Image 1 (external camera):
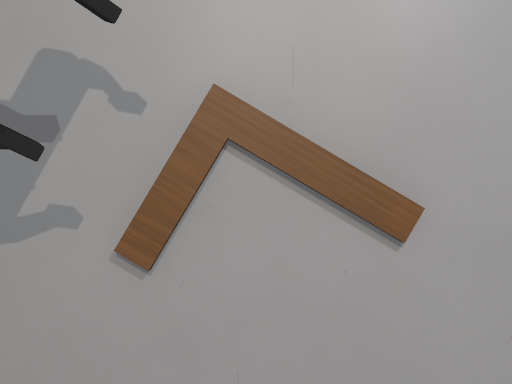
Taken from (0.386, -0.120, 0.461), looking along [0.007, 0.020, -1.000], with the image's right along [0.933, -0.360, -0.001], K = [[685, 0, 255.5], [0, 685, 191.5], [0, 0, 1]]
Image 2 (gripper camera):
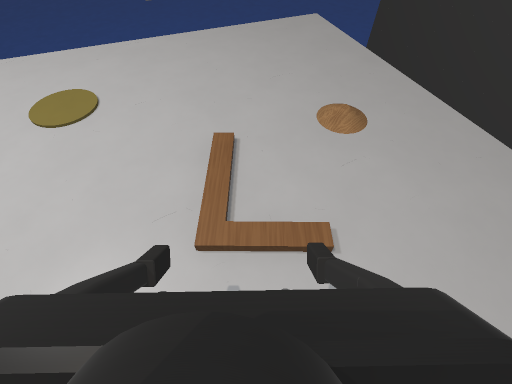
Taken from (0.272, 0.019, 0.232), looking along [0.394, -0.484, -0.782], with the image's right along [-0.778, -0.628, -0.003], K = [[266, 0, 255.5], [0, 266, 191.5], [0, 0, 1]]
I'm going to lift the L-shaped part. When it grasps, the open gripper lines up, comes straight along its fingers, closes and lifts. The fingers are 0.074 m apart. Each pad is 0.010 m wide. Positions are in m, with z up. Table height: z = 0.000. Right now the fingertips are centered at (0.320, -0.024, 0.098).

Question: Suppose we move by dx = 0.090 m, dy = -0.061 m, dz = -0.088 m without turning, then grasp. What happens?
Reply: It's held firmly, and lifts cleanly.

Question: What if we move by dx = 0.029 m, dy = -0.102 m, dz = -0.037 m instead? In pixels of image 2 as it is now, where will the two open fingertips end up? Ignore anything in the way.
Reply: (250, 170) and (334, 169)

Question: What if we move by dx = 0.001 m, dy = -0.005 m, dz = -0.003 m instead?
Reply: (177, 250) and (308, 248)
